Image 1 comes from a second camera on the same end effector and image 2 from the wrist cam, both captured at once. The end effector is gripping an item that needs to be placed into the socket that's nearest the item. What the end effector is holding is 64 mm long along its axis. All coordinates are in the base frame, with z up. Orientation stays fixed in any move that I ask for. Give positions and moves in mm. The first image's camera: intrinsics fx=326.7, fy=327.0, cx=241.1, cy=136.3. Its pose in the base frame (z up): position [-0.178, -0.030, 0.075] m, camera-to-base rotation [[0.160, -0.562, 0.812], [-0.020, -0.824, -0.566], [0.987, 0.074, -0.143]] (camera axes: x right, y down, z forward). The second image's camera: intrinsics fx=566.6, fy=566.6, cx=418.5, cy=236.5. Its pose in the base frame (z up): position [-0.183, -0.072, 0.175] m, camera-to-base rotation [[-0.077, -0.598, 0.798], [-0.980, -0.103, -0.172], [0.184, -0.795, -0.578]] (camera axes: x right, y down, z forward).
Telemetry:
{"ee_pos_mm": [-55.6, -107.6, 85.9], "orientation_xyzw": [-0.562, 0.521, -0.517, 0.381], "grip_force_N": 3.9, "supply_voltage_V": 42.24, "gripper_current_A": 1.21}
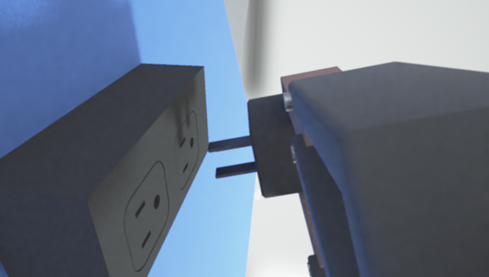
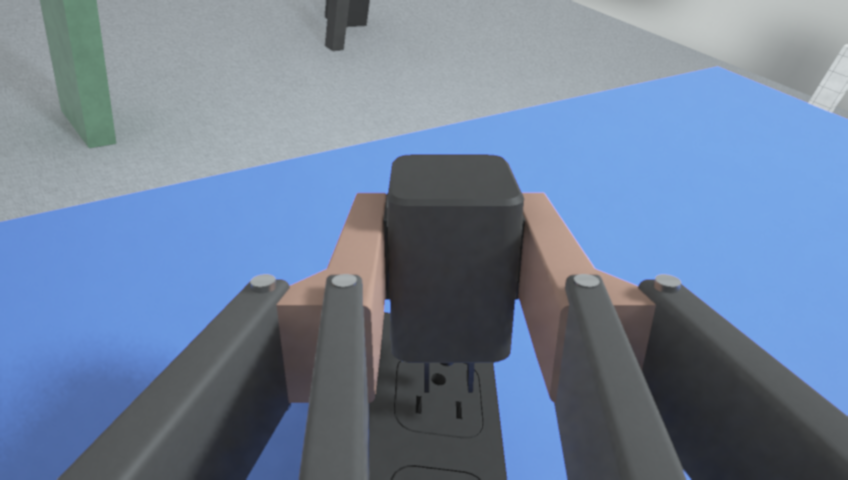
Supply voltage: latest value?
42.24 V
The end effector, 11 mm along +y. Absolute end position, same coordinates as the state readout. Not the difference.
[-55.6, -96.6, 85.9]
